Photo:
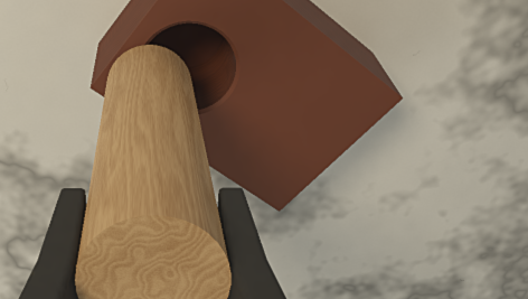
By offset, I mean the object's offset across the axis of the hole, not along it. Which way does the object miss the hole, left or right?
left
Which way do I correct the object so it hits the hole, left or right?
right
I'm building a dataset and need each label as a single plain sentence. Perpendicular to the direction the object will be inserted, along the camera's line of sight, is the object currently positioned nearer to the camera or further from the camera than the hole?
It is positioned further from the camera.
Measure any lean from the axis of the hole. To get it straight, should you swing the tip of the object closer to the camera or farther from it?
closer
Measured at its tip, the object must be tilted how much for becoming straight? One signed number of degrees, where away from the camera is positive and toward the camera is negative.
-8°
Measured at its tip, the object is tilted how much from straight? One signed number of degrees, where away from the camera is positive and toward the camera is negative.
+8°
